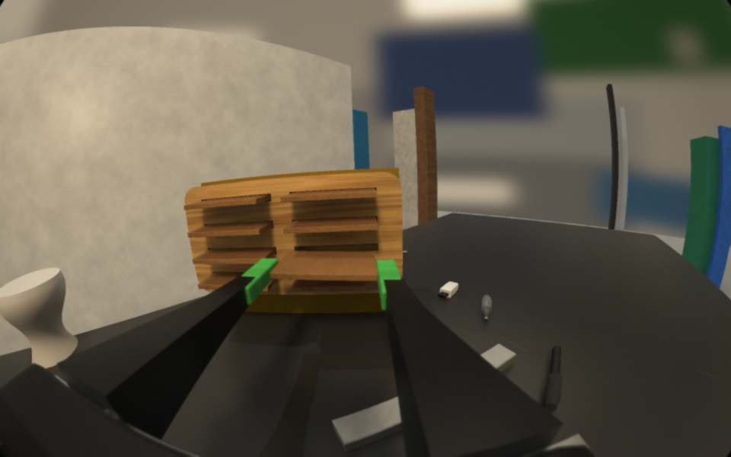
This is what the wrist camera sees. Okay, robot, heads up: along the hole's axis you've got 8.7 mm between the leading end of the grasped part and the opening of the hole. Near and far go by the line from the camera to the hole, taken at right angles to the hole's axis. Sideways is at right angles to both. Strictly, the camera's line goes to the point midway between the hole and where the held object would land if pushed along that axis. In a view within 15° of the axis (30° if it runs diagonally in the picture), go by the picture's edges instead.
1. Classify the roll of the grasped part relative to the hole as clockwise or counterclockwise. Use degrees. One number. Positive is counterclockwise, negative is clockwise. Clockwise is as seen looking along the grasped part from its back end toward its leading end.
-3
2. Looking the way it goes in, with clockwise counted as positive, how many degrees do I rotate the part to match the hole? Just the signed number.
-3
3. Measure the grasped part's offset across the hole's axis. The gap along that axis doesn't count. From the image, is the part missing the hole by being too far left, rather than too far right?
Yes
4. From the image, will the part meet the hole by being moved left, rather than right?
No
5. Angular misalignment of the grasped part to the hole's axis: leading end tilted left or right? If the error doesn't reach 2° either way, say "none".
none
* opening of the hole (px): (335, 248)
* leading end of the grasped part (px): (331, 253)
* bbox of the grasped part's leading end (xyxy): [289, 250, 374, 256]
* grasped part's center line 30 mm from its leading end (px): (324, 271)
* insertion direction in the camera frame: [-0.01, -0.21, 0.98]
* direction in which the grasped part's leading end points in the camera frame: [-0.01, -0.21, 0.98]
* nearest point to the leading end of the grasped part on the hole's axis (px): (334, 252)
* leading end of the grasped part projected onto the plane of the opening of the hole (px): (332, 249)
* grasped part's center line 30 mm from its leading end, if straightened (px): (324, 271)
